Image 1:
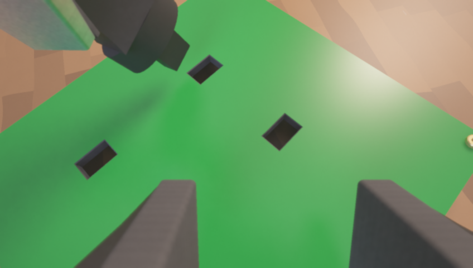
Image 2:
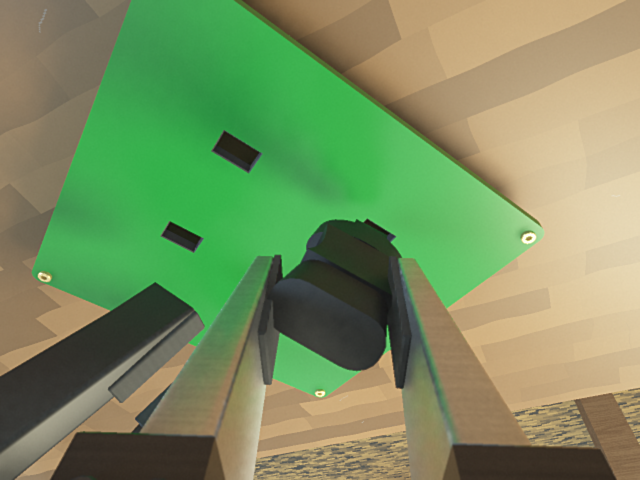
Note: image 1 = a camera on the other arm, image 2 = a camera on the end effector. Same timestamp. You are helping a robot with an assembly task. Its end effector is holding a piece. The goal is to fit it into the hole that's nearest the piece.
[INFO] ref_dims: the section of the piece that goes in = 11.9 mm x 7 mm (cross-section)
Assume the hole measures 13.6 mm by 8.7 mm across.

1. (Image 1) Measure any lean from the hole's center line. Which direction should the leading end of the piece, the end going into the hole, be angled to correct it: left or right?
left
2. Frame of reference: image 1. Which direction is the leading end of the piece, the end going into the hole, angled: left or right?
right
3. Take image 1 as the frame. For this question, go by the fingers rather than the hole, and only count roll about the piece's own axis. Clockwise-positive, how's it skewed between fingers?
+25°
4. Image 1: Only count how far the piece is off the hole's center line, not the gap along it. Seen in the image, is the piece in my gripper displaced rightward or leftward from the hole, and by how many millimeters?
Leftward, 10 mm
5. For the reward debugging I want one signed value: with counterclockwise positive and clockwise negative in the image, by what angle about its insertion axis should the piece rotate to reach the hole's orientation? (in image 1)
-13°
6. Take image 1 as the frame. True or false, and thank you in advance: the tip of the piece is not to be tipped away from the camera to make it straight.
True
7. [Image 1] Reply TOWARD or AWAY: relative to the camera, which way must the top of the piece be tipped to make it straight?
AWAY
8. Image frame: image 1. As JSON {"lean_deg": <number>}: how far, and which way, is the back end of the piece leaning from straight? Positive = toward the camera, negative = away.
{"lean_deg": 3}
